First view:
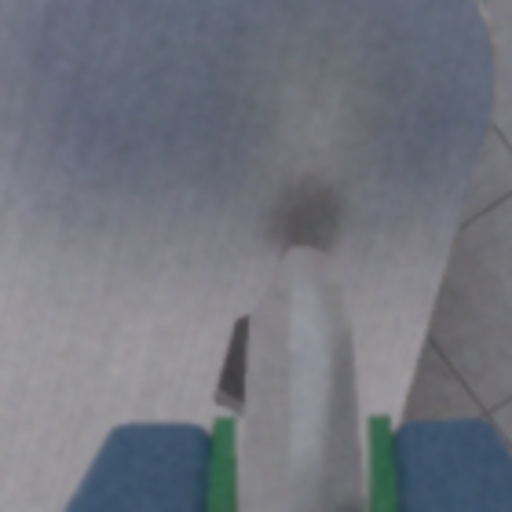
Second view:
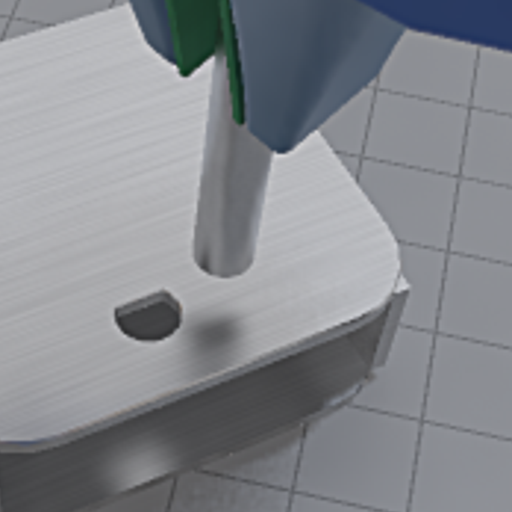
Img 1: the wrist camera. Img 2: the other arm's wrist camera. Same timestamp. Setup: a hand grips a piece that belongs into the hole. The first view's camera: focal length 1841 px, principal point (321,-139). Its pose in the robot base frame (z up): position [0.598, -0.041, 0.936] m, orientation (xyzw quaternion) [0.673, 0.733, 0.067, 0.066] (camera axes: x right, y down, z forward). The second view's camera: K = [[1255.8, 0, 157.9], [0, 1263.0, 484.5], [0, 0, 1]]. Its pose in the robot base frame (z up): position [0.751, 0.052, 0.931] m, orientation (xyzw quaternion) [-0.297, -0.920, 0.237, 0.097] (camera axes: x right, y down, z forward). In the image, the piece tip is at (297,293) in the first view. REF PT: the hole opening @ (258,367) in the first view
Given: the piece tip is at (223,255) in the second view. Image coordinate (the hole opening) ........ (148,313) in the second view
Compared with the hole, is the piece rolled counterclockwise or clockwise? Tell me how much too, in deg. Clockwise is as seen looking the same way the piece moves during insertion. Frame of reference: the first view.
14° clockwise
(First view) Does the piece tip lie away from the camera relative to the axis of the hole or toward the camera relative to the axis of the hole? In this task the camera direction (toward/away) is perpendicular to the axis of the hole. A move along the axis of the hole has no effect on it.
toward
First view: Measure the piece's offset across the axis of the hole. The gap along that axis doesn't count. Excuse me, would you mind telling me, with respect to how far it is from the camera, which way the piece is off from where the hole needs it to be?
Too near the camera
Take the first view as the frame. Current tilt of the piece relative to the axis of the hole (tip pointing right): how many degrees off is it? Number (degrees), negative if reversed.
-1
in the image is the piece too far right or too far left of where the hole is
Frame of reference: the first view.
too far right
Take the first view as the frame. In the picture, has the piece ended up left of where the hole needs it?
No
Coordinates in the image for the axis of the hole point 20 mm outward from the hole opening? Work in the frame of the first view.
(249,477)
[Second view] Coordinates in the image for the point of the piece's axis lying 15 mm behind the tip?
(233,186)
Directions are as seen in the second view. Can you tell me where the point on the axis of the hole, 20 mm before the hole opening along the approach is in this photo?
(152,226)
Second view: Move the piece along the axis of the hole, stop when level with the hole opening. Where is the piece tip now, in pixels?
(218,291)
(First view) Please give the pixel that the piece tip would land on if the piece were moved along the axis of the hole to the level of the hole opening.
(298,254)
